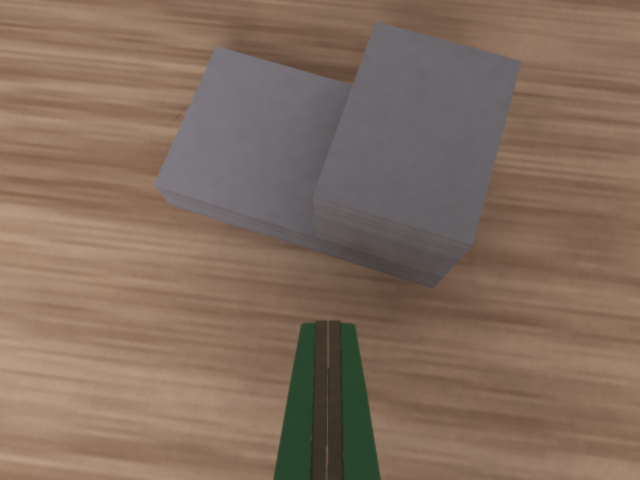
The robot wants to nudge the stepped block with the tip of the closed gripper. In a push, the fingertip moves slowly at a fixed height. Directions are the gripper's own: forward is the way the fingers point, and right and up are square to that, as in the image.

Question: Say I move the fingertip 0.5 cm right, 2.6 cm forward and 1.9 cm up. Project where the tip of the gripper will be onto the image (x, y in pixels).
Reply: [349, 194]

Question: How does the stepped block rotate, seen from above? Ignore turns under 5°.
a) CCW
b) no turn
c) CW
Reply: b

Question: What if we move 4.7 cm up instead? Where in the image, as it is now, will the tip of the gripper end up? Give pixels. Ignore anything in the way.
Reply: [329, 136]

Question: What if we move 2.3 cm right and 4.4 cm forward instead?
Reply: [414, 215]
